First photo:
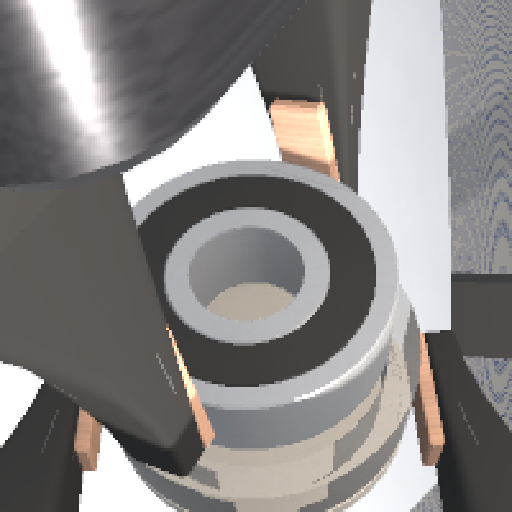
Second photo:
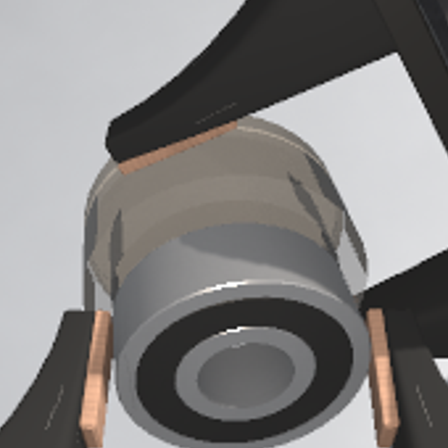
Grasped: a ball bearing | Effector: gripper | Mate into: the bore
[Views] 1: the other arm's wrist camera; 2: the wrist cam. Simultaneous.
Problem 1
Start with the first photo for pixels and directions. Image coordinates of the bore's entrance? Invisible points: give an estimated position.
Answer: (254, 345)

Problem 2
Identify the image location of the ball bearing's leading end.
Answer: (253, 325)

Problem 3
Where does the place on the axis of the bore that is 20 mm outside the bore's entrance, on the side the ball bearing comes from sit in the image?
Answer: (245, 278)

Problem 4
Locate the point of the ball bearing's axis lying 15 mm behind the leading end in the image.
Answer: (246, 272)

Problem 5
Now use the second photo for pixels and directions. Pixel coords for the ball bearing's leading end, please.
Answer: (231, 315)

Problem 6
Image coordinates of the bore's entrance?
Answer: (227, 293)

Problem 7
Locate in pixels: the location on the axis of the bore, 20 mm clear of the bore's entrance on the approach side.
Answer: (245, 370)

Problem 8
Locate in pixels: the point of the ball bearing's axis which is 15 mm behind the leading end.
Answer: (246, 376)

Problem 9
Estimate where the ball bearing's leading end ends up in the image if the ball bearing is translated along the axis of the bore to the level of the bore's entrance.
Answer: (226, 292)

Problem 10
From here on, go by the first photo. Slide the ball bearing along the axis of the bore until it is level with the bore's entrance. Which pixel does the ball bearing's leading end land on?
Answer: (255, 344)

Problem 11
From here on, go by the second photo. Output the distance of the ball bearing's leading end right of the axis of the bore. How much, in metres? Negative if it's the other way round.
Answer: -0.0002

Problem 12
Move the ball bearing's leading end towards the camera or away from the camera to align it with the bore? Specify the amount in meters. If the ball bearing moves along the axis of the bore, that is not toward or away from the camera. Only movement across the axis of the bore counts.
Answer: away, 0.0002 m

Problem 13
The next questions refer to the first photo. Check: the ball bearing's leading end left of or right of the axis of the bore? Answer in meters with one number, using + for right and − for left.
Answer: 0.0003
